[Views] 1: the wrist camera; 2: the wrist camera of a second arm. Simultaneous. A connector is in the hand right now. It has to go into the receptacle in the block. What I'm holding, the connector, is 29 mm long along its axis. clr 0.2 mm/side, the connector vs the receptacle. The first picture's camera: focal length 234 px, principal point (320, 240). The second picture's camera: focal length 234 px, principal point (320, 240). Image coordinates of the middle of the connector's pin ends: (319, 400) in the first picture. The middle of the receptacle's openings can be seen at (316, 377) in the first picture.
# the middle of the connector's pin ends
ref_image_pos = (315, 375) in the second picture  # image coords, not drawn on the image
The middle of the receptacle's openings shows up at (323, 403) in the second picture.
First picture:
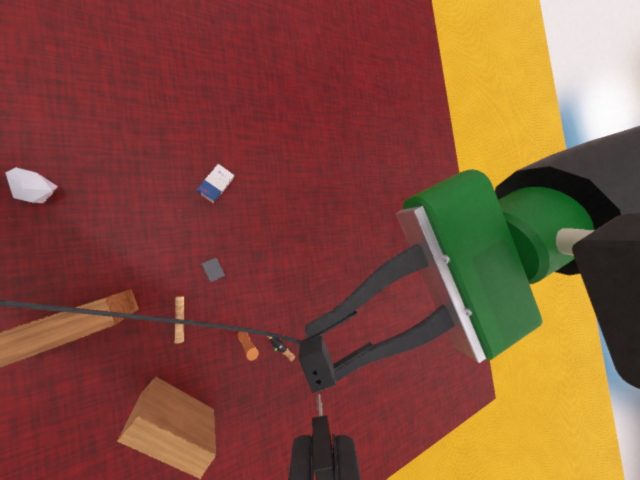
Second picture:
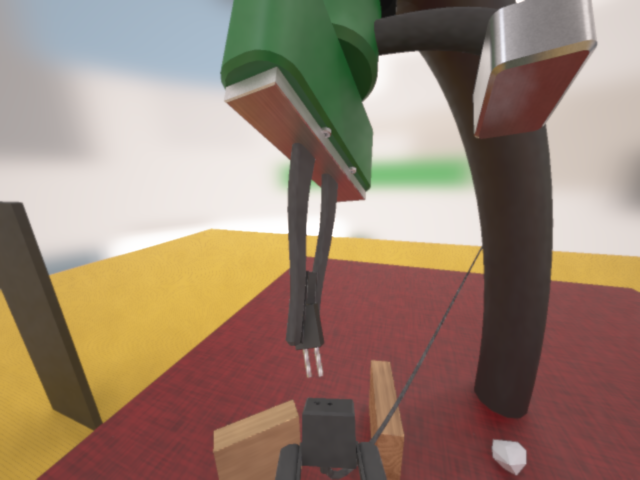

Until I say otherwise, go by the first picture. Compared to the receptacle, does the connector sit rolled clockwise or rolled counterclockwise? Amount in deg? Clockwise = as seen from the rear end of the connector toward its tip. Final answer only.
Clockwise, 11.6 degrees
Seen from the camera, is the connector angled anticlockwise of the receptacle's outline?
No
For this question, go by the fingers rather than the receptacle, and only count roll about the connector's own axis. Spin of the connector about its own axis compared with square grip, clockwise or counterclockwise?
Counterclockwise
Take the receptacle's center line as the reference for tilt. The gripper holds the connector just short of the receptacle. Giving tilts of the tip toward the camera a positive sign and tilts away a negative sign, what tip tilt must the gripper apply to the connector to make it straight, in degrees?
-10.0°
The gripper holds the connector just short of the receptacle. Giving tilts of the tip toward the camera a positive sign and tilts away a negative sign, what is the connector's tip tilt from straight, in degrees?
+10.0°
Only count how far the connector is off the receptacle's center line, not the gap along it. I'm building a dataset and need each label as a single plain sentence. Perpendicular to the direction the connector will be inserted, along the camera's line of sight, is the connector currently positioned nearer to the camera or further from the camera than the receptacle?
It is positioned further from the camera.
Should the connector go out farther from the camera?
No
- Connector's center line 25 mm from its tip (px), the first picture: (324, 466)
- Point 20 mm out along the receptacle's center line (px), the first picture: (317, 411)
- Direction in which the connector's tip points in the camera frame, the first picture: [-0.08, -0.27, 0.96]
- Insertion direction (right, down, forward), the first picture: [-0.03, -0.10, 1.00]
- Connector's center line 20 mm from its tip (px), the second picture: (307, 325)
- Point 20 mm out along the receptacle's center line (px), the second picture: (323, 350)
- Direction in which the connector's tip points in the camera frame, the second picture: [0.18, 0.96, -0.22]
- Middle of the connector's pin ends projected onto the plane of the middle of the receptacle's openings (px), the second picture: (315, 402)
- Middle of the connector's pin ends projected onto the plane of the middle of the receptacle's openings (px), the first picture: (318, 384)
